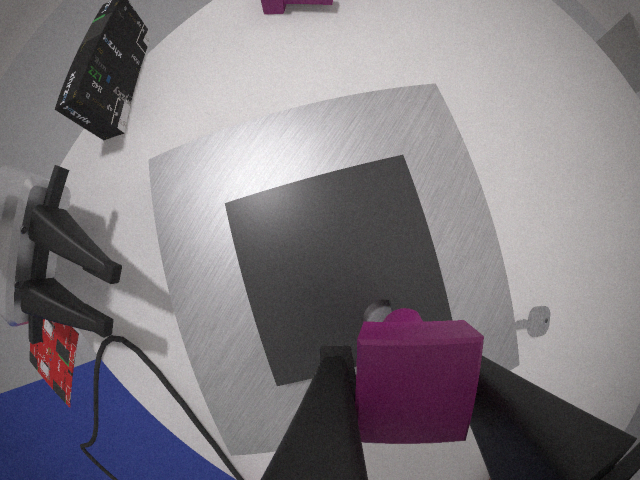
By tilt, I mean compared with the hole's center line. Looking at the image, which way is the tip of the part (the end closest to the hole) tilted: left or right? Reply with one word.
right
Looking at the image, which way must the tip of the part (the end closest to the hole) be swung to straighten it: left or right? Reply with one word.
left
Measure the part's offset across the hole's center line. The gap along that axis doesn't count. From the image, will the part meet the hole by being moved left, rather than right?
Yes
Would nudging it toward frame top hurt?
No
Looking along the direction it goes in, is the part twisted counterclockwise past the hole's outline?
No.
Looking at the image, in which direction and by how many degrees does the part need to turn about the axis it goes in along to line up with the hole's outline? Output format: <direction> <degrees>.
counterclockwise 16.0
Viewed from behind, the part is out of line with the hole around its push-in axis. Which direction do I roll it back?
Counterclockwise
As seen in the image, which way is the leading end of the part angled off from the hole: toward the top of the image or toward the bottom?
top
